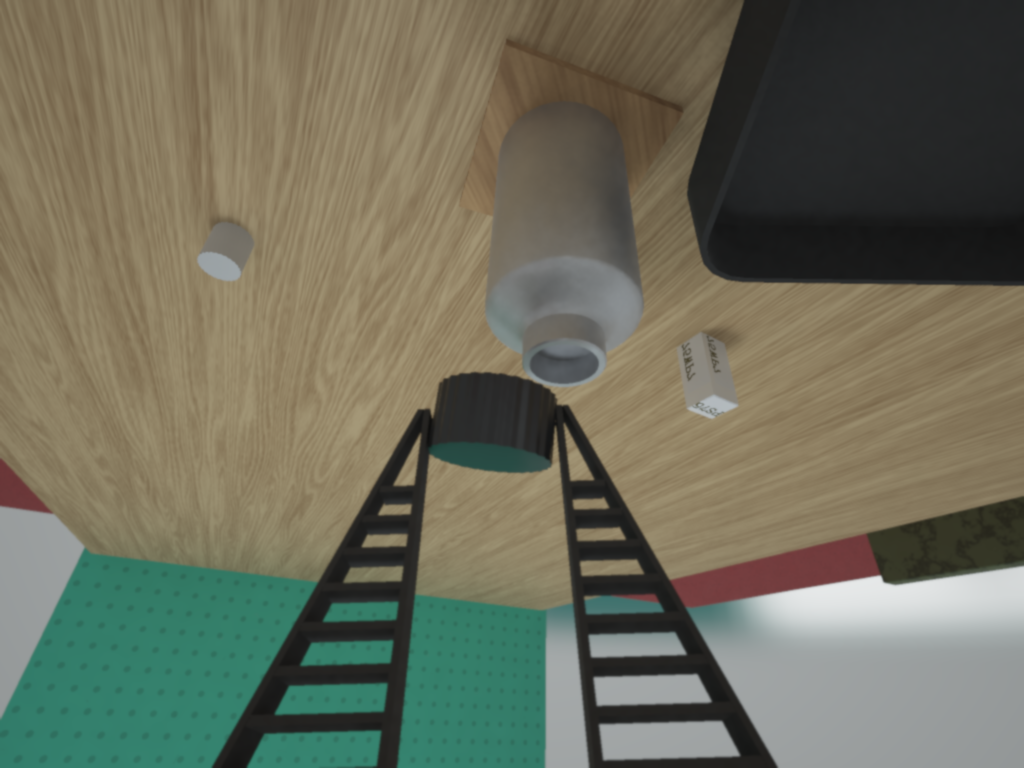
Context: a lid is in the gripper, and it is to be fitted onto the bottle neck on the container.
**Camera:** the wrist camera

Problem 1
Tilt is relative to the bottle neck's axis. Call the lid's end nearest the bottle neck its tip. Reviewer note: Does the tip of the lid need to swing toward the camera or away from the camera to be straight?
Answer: The tip needs to swing 11° away from the camera.

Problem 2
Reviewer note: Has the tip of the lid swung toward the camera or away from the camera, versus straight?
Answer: The tip has swung 11° toward the camera.

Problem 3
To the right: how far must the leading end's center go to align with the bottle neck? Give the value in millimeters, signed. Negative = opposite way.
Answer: +18.2

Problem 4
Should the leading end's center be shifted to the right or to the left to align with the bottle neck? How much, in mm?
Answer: Right, 18.2 mm

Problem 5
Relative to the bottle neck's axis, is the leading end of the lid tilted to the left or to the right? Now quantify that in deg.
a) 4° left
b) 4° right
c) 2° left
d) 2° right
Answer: b

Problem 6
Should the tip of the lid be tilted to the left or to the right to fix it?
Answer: The tip should be tilted to the left.

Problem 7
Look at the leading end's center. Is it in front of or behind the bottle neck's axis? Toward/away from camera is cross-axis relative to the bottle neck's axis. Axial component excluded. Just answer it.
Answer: In front
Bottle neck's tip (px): (564, 365)
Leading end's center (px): (497, 395)
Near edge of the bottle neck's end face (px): (566, 340)
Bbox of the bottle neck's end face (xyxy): [523, 340, 605, 386]
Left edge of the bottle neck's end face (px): (523, 364)
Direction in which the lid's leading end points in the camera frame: [0.11, -0.93, 0.36]
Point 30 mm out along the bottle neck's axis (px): (565, 460)
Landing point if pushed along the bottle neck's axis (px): (500, 349)
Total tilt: 12°
